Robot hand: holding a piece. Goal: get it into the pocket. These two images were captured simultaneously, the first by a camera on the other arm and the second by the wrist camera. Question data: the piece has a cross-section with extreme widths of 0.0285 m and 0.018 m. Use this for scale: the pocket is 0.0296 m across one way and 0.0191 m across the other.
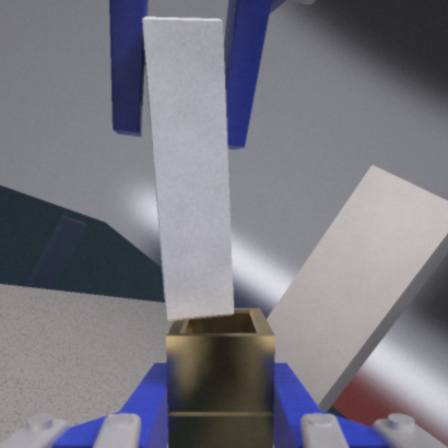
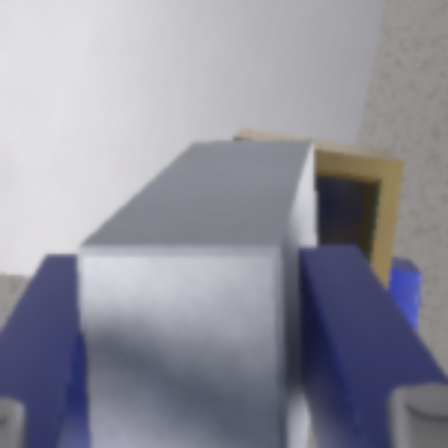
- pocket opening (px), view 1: (220, 319)
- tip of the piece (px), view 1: (195, 305)
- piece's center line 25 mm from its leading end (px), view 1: (190, 222)
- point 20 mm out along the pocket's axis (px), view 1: (220, 251)
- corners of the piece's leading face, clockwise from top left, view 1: (166, 296), (215, 292), (231, 315), (170, 321)
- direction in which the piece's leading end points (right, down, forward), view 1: [0.05, 0.97, 0.24]
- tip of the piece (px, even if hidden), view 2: (256, 232)
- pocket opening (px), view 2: (301, 268)
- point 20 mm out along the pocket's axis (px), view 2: (303, 292)
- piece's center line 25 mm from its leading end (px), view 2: (239, 274)
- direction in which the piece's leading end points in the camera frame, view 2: [0.16, -0.03, 0.99]
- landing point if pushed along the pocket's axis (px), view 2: (257, 229)
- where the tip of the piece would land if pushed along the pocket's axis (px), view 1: (195, 316)
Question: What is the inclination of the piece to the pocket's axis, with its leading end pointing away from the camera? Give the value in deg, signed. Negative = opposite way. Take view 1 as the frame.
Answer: 5
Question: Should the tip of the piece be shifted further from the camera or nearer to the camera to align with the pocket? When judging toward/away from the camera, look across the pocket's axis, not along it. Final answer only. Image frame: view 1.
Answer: nearer
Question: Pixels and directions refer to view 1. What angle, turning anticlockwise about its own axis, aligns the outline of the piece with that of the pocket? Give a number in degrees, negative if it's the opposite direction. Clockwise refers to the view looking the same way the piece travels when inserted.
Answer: -10
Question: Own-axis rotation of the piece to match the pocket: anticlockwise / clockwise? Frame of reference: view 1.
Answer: clockwise
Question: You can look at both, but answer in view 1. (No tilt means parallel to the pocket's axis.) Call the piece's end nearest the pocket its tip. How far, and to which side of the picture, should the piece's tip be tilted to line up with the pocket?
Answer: 3° to the left
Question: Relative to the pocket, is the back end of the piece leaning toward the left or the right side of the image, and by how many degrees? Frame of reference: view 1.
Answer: Toward the left side, 3 degrees
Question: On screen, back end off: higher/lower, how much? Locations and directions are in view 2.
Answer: Lower, 5°
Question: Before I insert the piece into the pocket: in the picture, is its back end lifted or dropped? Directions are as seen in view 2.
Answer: Dropped
